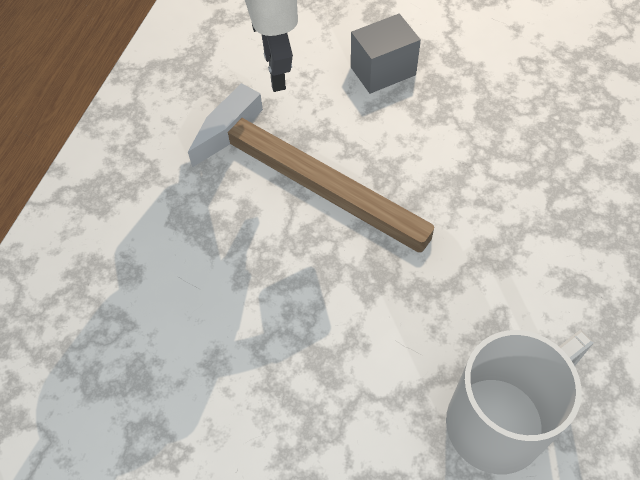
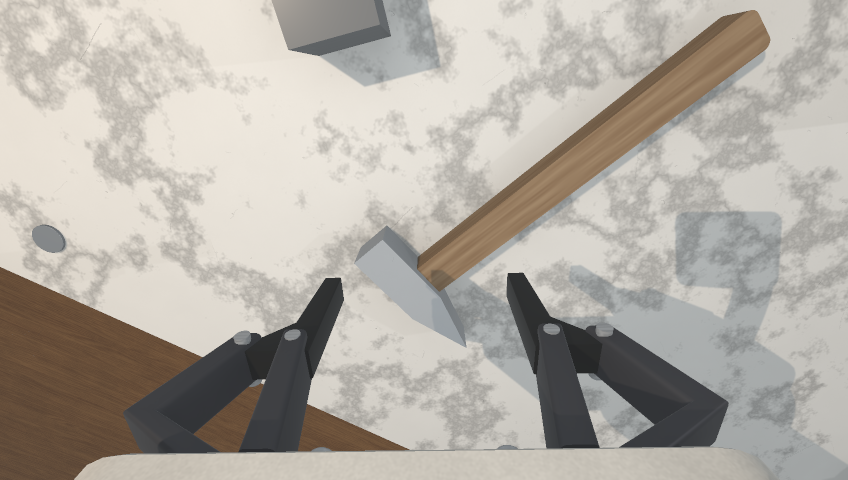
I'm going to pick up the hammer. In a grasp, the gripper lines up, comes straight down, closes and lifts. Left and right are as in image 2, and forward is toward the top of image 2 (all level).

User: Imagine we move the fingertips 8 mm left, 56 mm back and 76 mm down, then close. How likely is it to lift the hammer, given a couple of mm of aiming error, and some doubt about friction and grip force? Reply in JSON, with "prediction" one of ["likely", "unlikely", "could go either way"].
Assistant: {"prediction": "likely"}

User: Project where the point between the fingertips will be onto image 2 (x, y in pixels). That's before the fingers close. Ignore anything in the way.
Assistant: [414, 302]
